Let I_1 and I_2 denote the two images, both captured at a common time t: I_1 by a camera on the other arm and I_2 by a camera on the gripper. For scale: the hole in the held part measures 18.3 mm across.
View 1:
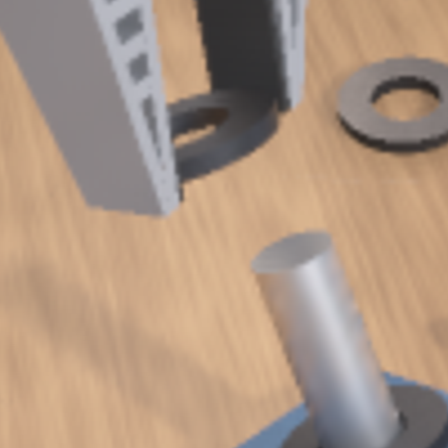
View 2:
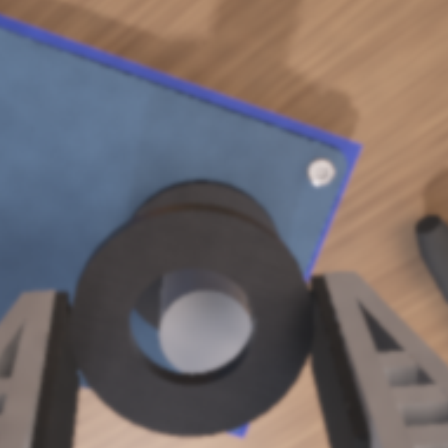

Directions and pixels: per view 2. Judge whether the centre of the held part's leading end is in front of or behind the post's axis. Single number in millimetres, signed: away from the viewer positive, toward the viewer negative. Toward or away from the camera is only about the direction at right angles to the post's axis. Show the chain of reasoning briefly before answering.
View 2: leading end at (191, 316), post at (205, 334)
View 1: leading end at (189, 148), post at (291, 251)
Let g be the gap along the axis, d the offset away from view 2's camera, and s the offset to the right in view 2
s ≈ -2.1 mm
In view 2 it looks -2.7 mm out along the axis: 0.36 g + 0.93 d + 0.02 s = -2.7
In view 1 it looks 24.5 mm out along the axis: 0.93 g - 0.24 d + 0.28 s = 24.5
Solving: g = 23.9 mm, d = -12.1 mm
Final answer: -12.1
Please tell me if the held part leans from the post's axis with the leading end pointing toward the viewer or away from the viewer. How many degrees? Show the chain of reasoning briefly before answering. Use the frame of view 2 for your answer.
If it were straight, the held part would be seen about 20° from end-on
It's seen about 22° from end-on
Its back end leans 22 - 20 = 2° away from the viewer, so its leading end points toward the viewer
Final answer: 2° toward
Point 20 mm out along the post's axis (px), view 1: (254, 156)
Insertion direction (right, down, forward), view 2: [-0.03, -0.27, 0.96]
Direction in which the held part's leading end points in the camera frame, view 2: [-0.04, -0.30, 0.95]
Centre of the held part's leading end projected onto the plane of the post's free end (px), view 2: (190, 268)
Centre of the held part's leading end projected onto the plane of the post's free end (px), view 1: (234, 260)
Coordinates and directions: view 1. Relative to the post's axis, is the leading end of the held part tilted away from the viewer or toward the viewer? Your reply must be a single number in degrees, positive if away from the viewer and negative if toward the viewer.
+1
